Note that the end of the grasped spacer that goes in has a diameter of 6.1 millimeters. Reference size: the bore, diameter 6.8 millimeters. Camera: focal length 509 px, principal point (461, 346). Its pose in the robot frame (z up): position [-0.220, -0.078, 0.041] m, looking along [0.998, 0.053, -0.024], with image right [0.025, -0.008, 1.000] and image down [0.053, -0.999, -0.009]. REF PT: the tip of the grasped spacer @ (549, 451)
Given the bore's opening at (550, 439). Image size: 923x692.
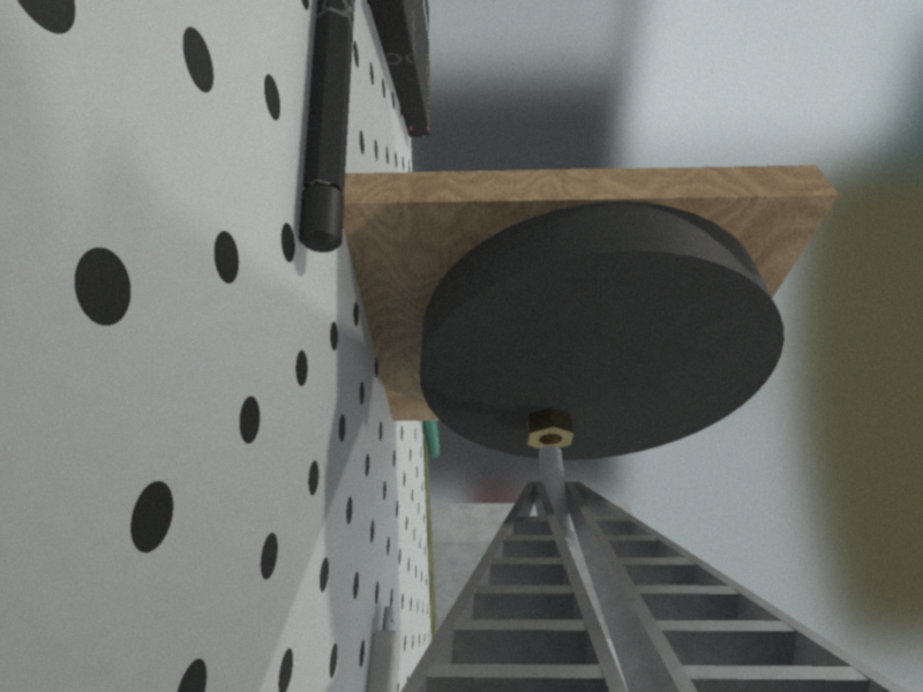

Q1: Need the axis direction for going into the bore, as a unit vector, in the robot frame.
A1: [0.58, 0.81, 0.00]
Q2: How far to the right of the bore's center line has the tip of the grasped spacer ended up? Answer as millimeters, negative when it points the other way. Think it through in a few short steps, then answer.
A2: Leading end at (549, 451), bore at (550, 439)
Gap along the axis ≈ 5.0 mm
Pushed straight in, it lands at (548, 435)
Its miss has a component of 1.8 px to the left
Scale that way ≈ 3.55 px/mm
Offset = 1.8 / 3.55 = 0.5 mm
Answer: -0.5
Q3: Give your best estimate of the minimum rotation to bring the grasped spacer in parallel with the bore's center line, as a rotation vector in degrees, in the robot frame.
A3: [0, 0, 0]
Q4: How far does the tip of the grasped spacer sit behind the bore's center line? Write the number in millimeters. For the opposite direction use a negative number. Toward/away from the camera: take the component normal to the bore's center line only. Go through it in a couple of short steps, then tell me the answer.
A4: Leading end at (549, 451), bore at (550, 439)
Gap along the axis ≈ 5.0 mm
Pushed straight in, it lands at (548, 435)
Its miss has a component of 3.9 px toward the viewer
Scale that way ≈ 1.68 px/mm
Offset = 3.9 / 1.68 = 2.3 mm
Answer: -2.3
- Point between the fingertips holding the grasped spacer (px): (553, 490)
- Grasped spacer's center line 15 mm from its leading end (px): (555, 504)
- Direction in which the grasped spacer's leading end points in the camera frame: [0.01, -0.78, 0.63]
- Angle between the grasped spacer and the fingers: 43°
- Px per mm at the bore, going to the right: 3.5
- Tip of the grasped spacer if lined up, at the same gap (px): (552, 455)
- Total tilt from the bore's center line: 0°
